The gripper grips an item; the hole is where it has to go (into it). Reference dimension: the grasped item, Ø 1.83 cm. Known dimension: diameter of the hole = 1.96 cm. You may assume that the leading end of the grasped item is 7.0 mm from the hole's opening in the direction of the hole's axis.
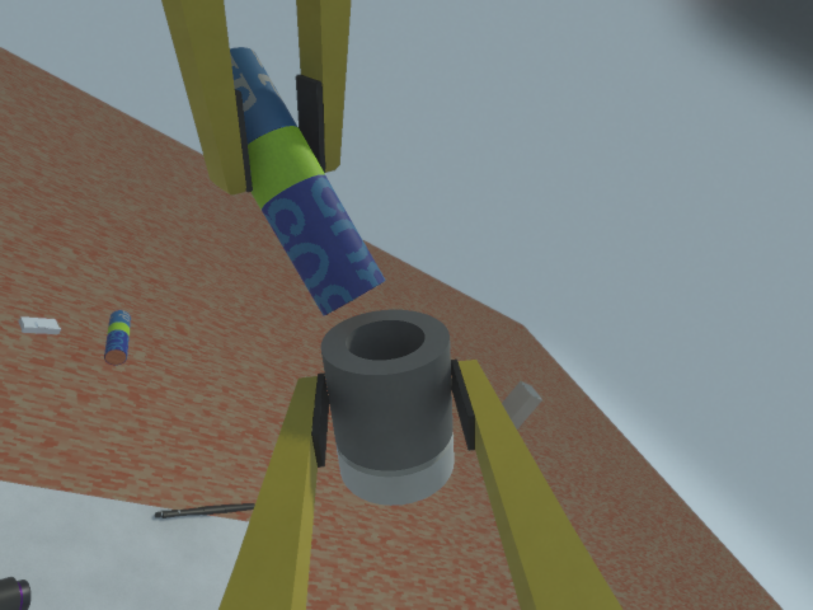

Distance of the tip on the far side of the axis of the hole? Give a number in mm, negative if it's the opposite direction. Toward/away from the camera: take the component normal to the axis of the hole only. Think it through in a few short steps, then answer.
Tip at (355, 298), hole at (385, 338)
Gap along the axis ≈ 7.0 mm
Pushed straight in, it lands at (358, 322)
Its miss has a component of 18.8 px farther from the camera
Scale that way ≈ 1.9 px/mm
Offset = 18.8 / 1.9 = 9.9 mm
Final answer: 9.9
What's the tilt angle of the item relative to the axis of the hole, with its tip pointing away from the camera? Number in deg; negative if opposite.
-23
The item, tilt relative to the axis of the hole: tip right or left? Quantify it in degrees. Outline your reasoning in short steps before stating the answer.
Tip at (355, 298)
50 mm back along its center line: (254, 124)
If it were straight, that would be at (330, 89)
The difference has a component of 88.0 px left
At about 4.37 px/mm, that's 88.0 / 4.37 = 20.1 mm
Its tail end leans asin(20.1 / 50) = 24° that way, so its tip points right
Final answer: 24 deg right
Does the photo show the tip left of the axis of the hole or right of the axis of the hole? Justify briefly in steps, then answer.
Tip at (355, 298), hole at (385, 338)
Gap along the axis ≈ 7.0 mm
Pushed straight in, it lands at (358, 322)
Its miss has a component of 25.4 px left
Scale that way ≈ 3.96 px/mm
Offset = 25.4 / 3.96 = 6.4 mm
Final answer: Left
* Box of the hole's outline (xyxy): [345, 320, 424, 360]
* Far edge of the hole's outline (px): (382, 320)
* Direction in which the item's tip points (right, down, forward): [0.49, 0.87, 0.08]
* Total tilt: 33 deg
